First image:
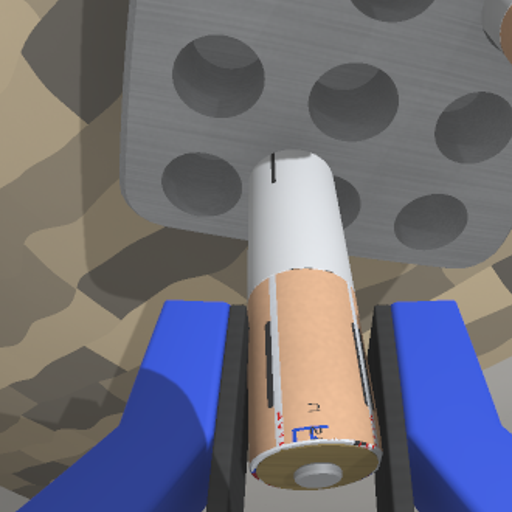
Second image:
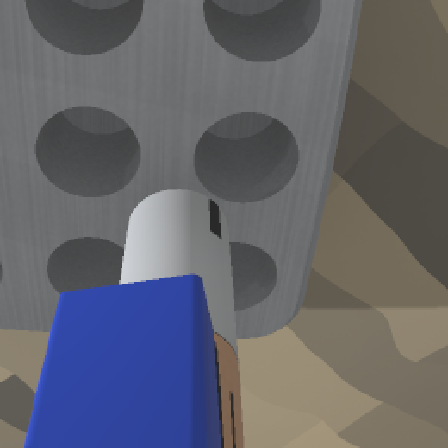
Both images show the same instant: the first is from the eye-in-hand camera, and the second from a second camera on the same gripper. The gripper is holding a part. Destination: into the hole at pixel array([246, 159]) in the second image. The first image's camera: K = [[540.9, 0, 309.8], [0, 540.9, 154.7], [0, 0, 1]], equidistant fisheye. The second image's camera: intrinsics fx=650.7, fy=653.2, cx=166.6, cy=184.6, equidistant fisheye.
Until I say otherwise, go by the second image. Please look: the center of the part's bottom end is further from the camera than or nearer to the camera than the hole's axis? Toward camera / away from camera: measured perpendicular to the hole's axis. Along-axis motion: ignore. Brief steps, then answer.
The second image: tip at x=177, y=230, hole at x=246, y=159
The first image: tip at x=291, y=183, hole at x=320, y=206
Let g be the gap along the axis, d the offset away from the second image's camera, and s the offset to the right in the second image
s ≈ -10.7 mm
In the second image it looks 8.2 mm out along the axis: 0.53 g + 0.84 d + 0.09 s = 8.2
In the first image it looks -4.2 mm out along the axis: 0.65 g - 0.11 d + 0.75 s = -4.2
Solving: g = 7.0 mm, d = 6.5 mm
Answer: Further
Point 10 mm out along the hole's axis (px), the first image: x=323, y=242
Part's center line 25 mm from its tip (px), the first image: x=301, y=296
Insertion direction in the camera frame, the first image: [-0.03, -0.57, 0.82]
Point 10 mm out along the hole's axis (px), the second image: x=253, y=199
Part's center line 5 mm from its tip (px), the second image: x=177, y=251
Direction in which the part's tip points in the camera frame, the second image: [0.03, -0.52, 0.86]
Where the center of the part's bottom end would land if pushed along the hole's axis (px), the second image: x=177, y=201
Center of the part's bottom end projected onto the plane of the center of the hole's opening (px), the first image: x=291, y=159
